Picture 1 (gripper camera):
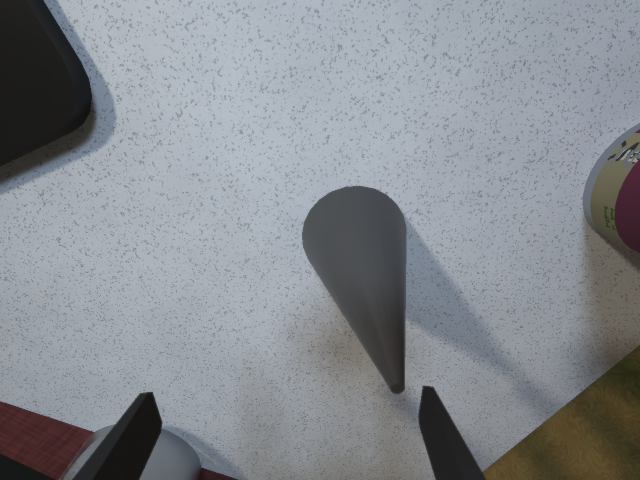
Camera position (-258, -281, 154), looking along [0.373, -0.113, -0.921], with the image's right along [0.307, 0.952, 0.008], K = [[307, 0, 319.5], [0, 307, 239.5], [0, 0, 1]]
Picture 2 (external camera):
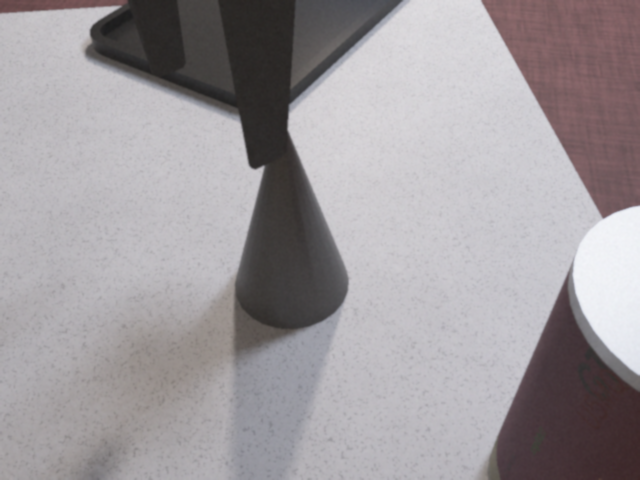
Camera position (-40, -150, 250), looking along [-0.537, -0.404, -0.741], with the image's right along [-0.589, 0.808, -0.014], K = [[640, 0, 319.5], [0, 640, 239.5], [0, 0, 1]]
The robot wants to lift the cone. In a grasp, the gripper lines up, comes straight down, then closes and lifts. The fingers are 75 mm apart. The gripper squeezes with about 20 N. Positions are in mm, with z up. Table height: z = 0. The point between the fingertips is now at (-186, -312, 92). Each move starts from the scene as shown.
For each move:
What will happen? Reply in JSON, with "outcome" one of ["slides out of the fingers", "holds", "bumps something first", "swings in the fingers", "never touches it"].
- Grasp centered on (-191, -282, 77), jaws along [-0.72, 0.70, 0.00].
{"outcome": "holds"}
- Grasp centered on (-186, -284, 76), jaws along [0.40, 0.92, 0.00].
{"outcome": "holds"}
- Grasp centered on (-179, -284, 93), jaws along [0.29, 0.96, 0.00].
{"outcome": "never touches it"}
